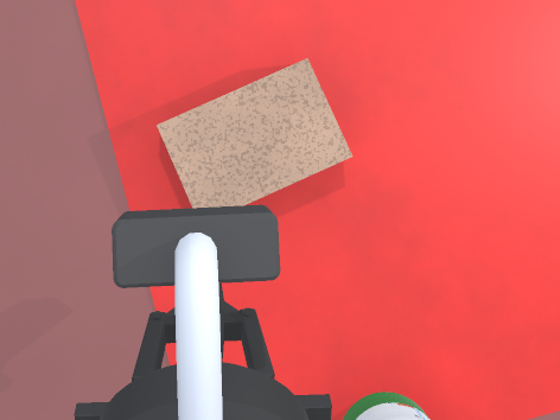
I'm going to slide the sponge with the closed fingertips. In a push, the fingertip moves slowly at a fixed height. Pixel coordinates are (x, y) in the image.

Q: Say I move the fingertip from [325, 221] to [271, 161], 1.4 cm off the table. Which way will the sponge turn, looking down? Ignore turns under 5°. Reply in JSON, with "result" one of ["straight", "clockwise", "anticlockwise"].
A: {"result": "straight"}
